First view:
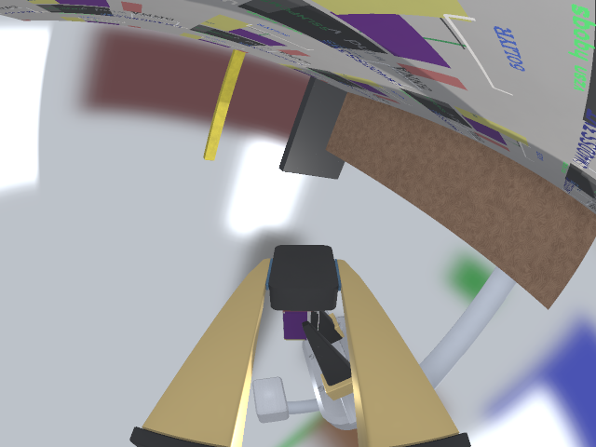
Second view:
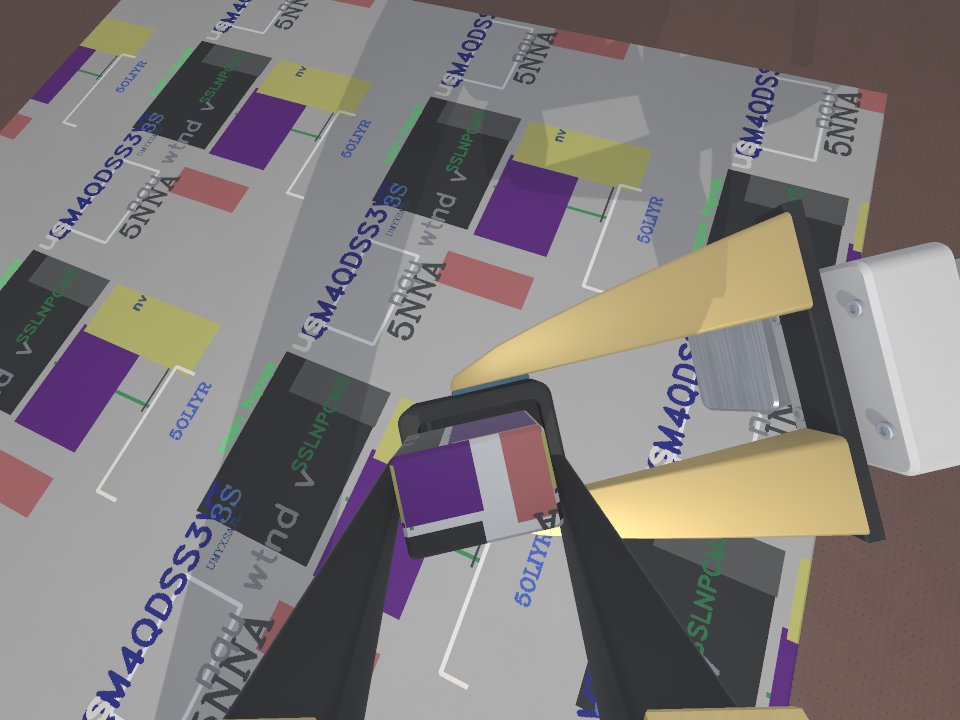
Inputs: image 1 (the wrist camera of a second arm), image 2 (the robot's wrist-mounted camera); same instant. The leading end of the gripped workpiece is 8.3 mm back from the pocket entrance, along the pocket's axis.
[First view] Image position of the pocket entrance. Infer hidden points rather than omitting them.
(301, 287)
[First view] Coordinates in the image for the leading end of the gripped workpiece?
(301, 294)
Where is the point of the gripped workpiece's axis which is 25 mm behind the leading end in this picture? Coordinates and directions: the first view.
(300, 323)
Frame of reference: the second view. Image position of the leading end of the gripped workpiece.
(475, 462)
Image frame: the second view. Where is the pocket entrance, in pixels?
(486, 452)
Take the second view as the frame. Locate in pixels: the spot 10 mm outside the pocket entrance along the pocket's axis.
(488, 461)
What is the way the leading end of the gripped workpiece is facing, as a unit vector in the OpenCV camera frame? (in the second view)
[-0.02, 0.02, 1.00]
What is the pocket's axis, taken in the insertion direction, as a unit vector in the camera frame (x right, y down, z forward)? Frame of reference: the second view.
[-0.02, 0.02, 1.00]
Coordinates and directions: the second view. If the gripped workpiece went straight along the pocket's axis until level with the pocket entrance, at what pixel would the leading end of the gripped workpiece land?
(475, 455)
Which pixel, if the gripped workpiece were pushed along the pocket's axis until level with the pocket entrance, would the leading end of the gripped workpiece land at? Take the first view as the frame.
(301, 284)
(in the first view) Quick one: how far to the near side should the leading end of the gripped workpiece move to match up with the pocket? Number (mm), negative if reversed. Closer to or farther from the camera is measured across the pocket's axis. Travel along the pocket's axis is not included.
3
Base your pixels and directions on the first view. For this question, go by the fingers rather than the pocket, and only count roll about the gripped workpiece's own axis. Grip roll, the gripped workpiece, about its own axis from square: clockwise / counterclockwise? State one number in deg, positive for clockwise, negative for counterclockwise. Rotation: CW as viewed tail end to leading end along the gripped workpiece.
-11
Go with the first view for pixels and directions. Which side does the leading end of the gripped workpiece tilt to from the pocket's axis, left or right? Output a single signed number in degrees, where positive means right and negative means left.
0
